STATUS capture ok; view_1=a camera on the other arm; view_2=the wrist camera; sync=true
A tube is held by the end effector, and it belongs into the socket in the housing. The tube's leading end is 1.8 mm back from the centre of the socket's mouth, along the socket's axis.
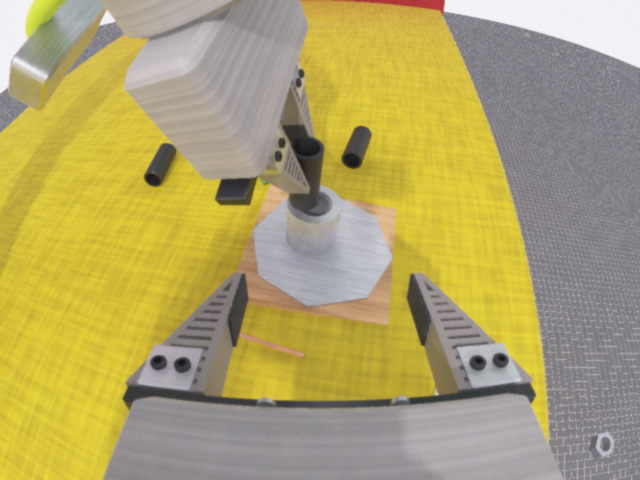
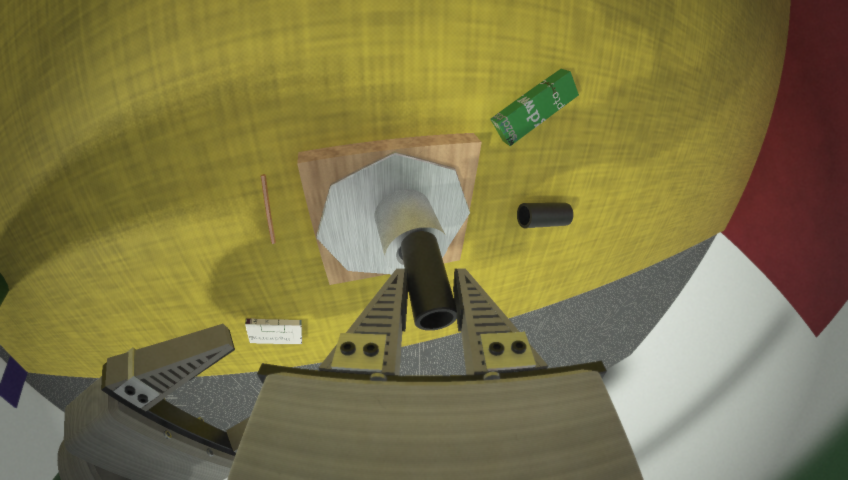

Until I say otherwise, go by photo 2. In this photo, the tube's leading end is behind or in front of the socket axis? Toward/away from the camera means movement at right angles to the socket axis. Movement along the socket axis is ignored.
In front

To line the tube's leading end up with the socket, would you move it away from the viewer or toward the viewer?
Away

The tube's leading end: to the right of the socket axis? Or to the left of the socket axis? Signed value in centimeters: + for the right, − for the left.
+0.24
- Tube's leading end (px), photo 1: [303, 198]
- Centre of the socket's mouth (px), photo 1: [314, 202]
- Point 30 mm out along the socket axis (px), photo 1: [318, 169]
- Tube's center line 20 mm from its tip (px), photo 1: [304, 179]
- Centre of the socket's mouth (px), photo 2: [417, 251]
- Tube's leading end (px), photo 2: [419, 244]
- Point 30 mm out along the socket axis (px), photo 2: [433, 293]
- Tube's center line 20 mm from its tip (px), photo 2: [425, 272]
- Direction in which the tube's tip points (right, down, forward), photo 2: [-0.18, -0.71, 0.69]
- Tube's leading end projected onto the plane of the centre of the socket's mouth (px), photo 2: [418, 242]
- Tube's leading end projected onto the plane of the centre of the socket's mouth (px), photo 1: [303, 200]

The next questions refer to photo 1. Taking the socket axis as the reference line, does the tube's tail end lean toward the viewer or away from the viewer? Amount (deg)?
6.2° toward
